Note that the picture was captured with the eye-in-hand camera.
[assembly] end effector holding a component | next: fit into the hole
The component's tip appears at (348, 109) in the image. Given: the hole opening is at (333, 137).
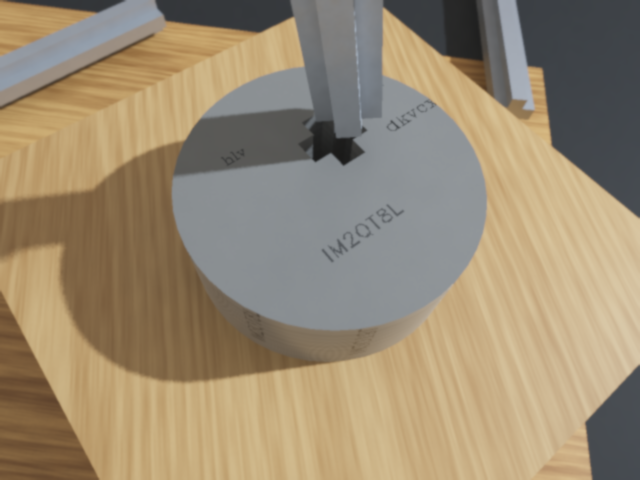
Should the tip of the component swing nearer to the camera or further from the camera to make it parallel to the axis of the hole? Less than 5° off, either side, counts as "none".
Nearer
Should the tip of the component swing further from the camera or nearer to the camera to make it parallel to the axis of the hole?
Nearer
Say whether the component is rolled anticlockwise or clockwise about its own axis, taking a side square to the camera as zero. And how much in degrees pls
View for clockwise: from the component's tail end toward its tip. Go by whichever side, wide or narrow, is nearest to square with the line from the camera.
4° clockwise
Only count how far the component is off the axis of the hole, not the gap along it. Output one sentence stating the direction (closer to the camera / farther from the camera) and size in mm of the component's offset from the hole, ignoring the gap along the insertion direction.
The component is 3.3 mm farther from the camera.
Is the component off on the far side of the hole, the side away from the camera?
Yes
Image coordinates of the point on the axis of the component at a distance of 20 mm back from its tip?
(343, 59)
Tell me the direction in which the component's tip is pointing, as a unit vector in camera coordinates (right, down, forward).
[0.12, 0.35, 0.93]
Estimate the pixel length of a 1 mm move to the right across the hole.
3.4
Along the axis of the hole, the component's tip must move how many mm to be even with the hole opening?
8.8 mm
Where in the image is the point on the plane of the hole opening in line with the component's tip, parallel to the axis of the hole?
(345, 129)
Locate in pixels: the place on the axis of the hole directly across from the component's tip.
(335, 116)
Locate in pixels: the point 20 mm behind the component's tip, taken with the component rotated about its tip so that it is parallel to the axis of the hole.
(356, 52)
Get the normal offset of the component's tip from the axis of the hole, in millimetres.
4.8
